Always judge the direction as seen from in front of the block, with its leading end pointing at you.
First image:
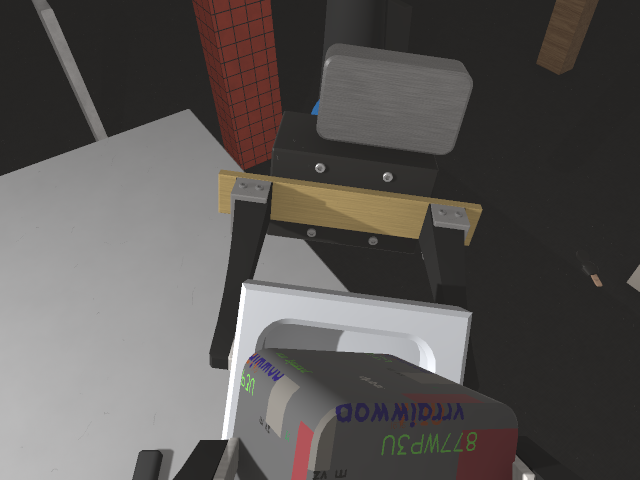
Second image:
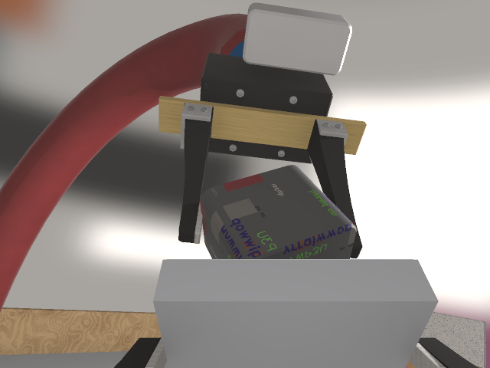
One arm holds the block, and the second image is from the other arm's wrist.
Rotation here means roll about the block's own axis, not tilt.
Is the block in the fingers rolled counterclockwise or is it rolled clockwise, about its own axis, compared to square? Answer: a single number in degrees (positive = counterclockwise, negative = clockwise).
9

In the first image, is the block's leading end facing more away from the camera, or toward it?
away
